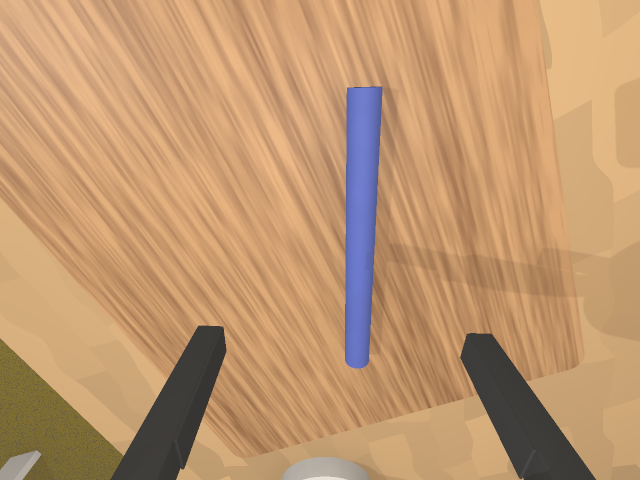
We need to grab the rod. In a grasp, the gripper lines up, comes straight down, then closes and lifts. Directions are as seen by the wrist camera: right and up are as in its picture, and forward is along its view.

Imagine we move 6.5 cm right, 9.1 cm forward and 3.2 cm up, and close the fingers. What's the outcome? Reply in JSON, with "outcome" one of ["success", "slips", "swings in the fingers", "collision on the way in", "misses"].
{"outcome": "collision on the way in"}
